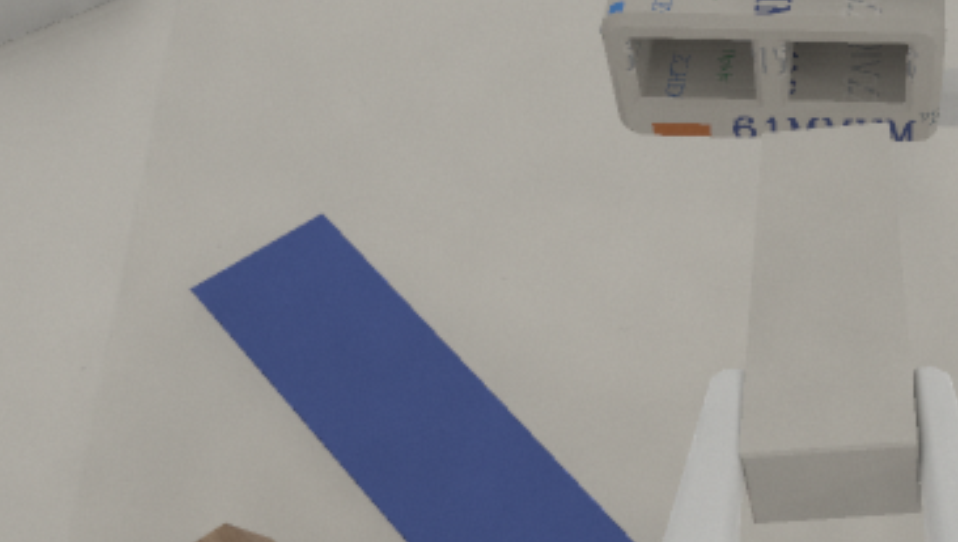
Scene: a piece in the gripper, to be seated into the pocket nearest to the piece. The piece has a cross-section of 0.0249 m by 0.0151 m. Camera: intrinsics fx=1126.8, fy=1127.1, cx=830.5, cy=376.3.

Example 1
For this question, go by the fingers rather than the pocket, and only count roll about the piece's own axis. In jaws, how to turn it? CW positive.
+5°
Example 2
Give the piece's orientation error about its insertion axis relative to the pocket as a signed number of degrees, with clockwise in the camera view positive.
-5°
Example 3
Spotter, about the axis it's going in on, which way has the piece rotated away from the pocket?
Counterclockwise
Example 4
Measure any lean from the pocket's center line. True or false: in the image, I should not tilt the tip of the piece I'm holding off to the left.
True
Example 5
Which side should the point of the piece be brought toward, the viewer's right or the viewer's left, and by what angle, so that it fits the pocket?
The viewer's right, 3°
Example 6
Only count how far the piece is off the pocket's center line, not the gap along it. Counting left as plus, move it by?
-2 mm
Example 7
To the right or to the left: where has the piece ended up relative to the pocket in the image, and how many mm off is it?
To the left, 2 mm
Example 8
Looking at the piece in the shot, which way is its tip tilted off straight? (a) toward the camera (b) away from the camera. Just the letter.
b
